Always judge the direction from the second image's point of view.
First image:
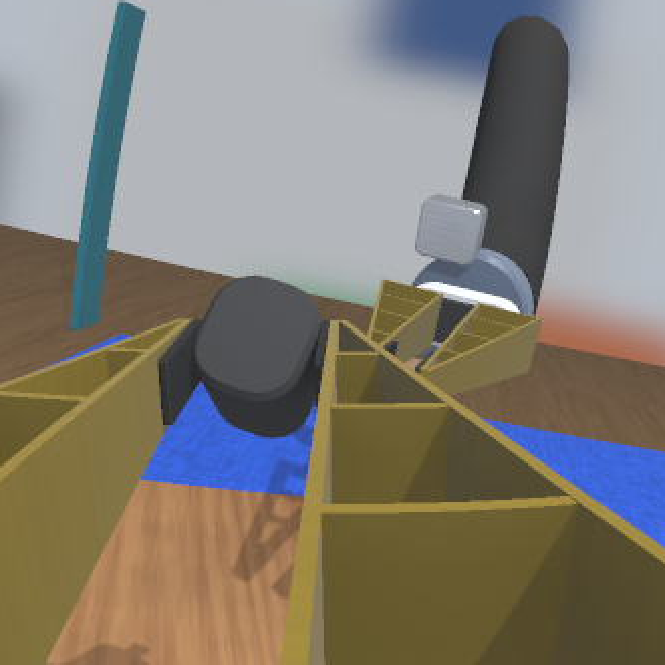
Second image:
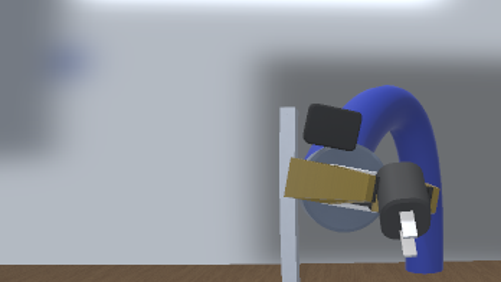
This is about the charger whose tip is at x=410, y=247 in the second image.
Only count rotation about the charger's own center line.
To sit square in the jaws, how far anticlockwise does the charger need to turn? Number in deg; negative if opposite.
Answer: -19
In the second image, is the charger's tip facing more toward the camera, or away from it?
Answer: toward
